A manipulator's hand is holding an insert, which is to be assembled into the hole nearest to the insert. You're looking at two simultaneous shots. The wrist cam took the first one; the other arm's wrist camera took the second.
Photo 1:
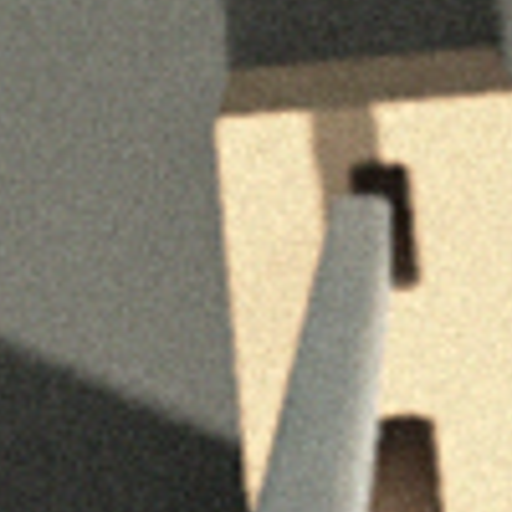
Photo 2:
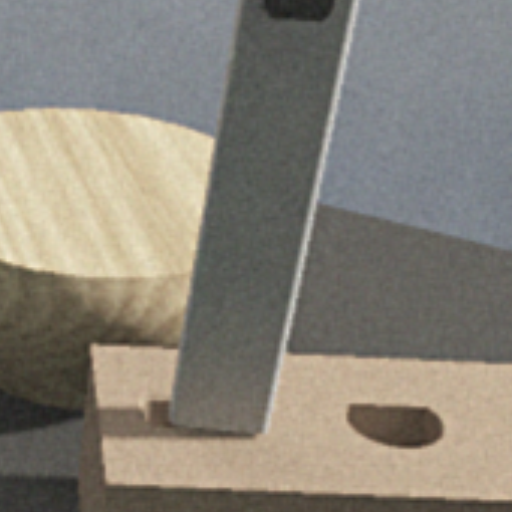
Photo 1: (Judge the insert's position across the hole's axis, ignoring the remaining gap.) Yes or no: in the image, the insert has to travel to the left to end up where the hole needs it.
No
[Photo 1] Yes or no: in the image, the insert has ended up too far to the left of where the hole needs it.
Yes
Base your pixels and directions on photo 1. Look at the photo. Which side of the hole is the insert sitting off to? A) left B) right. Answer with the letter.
A
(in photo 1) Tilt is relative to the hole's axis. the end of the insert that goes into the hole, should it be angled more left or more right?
left
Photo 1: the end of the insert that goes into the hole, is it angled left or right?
right
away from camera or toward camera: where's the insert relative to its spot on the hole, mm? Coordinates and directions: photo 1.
away from camera, 3.4 mm
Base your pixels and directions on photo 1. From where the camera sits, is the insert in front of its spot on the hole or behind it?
behind
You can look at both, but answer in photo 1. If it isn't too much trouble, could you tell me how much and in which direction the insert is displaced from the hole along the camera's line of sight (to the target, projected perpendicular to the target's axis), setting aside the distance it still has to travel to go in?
3.4 mm away from the camera
